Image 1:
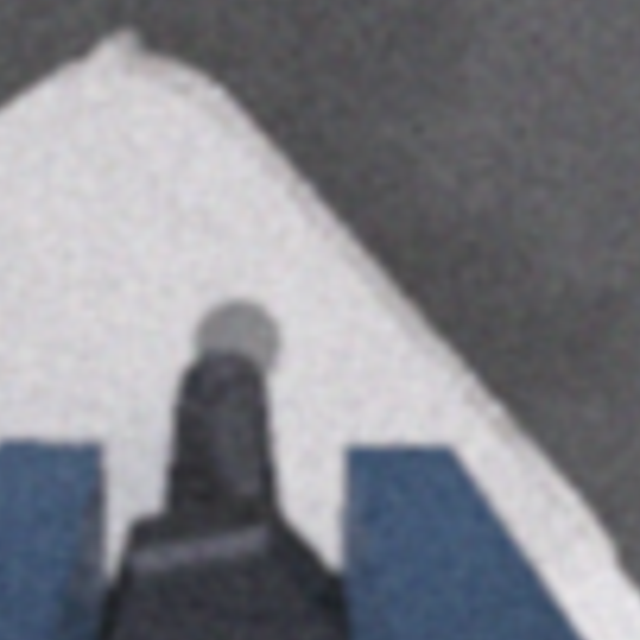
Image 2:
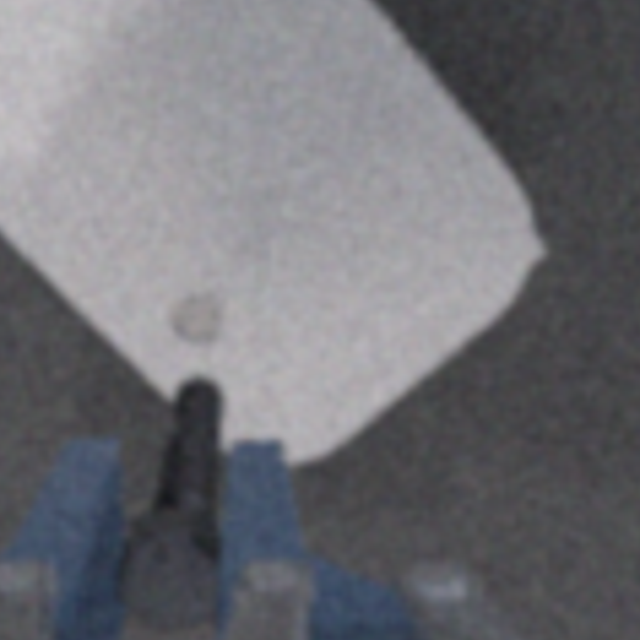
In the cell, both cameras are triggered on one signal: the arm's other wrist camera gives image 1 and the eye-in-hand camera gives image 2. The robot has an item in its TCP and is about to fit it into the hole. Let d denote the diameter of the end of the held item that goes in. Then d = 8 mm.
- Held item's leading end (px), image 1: [222, 392]
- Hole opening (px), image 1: [237, 344]
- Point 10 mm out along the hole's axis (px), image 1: [238, 369]
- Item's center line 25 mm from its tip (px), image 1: [222, 481]
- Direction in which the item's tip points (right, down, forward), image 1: [0.00, -0.23, 0.97]
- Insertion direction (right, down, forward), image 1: [0.00, -0.25, 0.97]
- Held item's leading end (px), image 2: [199, 398]
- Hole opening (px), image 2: [199, 318]
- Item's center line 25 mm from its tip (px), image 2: [189, 470]
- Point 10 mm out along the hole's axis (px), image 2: [196, 337]
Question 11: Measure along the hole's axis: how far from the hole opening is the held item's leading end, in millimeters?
Hard to tell from this far: roughly 24 to 41 mm. A closer look would settle it.
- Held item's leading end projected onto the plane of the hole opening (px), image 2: [208, 335]
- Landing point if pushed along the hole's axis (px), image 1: [223, 315]
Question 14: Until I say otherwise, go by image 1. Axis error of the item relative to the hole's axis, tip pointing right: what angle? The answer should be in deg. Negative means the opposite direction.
-0.2
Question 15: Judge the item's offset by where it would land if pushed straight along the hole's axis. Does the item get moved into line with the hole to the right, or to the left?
right
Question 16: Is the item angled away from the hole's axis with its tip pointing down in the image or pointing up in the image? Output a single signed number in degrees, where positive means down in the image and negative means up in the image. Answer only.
1.3
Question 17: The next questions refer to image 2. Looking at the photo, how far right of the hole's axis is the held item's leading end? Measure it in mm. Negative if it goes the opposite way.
2.0
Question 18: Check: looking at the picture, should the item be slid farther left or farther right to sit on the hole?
Farther left
